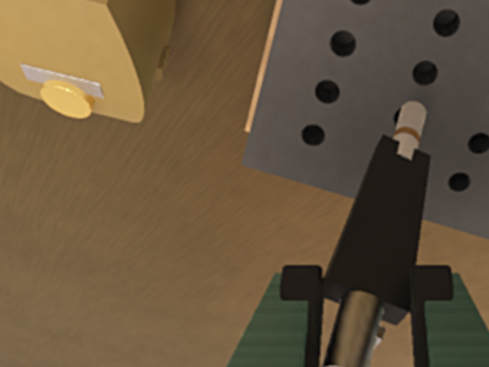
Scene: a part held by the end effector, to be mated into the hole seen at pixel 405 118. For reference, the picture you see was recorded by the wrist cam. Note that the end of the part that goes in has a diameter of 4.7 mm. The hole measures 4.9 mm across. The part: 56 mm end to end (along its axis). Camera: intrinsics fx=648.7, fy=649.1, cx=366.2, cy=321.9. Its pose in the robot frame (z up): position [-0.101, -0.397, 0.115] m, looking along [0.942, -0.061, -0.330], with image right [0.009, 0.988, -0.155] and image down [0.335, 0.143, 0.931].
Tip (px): (414, 110)
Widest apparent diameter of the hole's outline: 24 px
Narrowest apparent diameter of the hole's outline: 22 px
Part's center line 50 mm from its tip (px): (352, 343)
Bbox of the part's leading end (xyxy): [401, 100, 426, 120]
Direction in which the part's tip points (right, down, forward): [0.22, -0.85, 0.48]
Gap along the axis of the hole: 1.22 cm
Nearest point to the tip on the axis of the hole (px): (408, 148)
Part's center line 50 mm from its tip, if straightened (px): (433, 289)
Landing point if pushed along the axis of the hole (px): (410, 82)
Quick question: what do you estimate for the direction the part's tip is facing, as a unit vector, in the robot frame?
[0.17, 0.07, -0.98]
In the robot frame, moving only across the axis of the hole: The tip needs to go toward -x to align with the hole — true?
No
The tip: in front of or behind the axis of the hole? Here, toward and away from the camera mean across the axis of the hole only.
In front
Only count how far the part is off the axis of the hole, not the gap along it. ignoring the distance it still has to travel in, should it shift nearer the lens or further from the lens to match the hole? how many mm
further from the lens, 7.6 mm
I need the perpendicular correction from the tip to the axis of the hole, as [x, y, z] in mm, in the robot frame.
[7.0, -0.2, 3.5]
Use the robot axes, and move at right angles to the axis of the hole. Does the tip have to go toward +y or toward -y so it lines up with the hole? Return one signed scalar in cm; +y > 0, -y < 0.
-0.02
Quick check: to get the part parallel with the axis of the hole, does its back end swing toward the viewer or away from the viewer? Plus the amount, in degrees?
Toward, 14°
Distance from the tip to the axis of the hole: 0.78 cm
